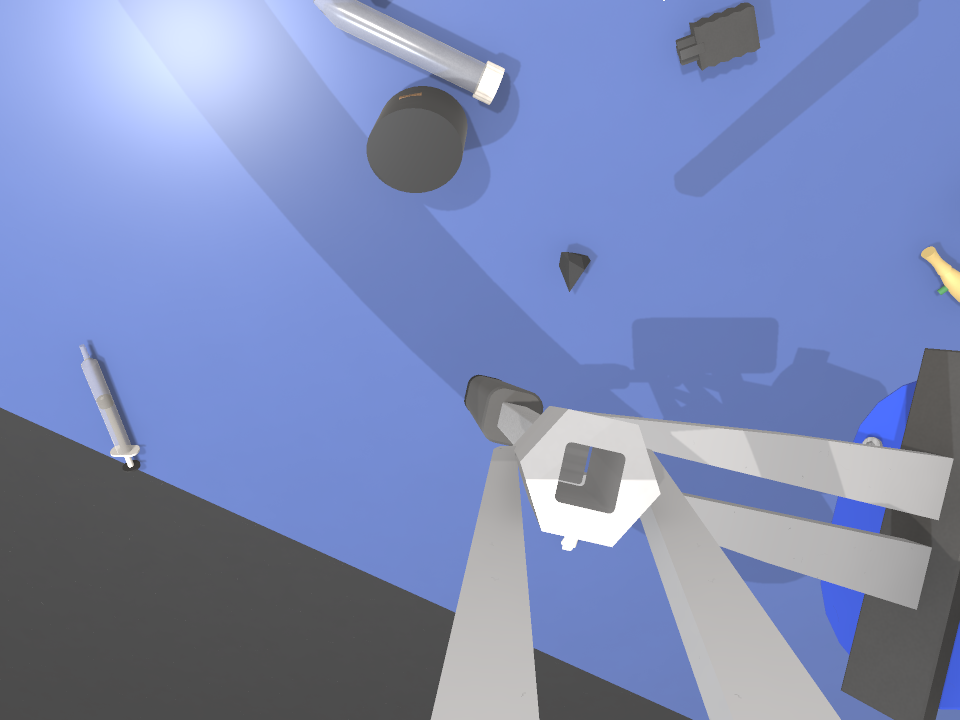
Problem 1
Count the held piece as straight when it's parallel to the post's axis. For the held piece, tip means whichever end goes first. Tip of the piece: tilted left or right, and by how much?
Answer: Right by 4°
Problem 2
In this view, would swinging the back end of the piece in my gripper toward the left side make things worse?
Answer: Yes
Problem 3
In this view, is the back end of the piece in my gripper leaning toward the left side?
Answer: Yes
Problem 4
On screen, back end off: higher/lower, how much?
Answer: Higher, 3°
